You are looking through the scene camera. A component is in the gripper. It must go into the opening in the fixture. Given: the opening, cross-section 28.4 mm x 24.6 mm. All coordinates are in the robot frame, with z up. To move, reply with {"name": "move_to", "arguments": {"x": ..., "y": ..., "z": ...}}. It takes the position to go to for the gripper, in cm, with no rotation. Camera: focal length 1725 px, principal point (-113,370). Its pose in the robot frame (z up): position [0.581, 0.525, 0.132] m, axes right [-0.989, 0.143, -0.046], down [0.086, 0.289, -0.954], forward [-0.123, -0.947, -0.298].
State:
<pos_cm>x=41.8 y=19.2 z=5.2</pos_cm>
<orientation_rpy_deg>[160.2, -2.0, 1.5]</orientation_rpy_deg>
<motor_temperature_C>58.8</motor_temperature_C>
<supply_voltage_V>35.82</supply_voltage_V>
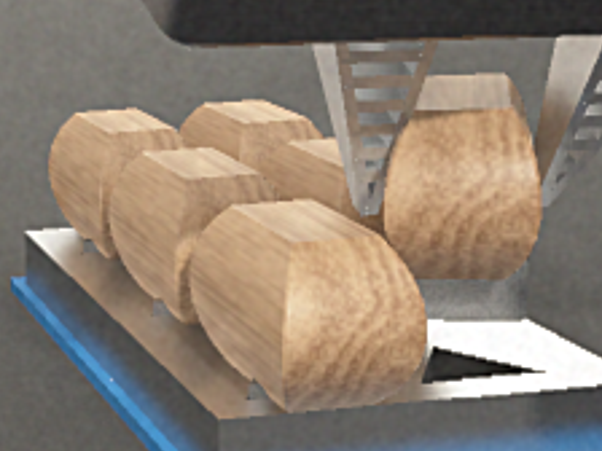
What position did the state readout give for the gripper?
x=41.8 y=19.2 z=5.2

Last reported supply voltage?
35.82 V

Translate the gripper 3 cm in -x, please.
{"name": "move_to", "arguments": {"x": 38.8, "y": 19.2, "z": 5.2}}
